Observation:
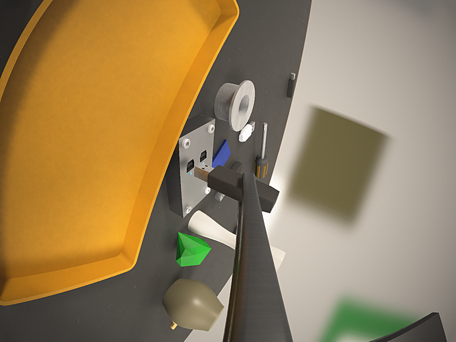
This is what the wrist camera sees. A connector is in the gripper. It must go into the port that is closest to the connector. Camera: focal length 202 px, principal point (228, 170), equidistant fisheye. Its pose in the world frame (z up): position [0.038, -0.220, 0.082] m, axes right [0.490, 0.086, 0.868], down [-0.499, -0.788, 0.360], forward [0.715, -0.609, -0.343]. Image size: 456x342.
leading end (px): (197, 168)
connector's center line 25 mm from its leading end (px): (231, 183)
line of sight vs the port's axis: 60°
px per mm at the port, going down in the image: 1.5
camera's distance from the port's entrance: 13.4 cm
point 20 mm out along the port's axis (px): (216, 176)
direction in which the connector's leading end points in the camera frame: [-0.87, -0.36, 0.34]
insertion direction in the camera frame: [-0.87, -0.36, 0.34]
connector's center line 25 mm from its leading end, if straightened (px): (231, 183)
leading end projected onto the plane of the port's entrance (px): (190, 165)

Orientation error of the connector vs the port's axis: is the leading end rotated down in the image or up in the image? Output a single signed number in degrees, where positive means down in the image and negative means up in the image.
0

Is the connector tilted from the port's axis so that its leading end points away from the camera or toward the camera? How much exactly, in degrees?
0°

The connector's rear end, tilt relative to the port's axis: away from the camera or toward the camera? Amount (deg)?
0°

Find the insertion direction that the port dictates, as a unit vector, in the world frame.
[0.00, 0.00, -1.00]

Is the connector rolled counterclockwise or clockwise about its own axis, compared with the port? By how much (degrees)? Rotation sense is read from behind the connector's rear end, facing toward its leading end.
Can't tell exactly from this view: somewhere between 28° clockwise and 10° counterclockwise. I'd look again from closer, or from another side.

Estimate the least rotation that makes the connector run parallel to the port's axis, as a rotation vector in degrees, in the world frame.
[0, 0, 0]
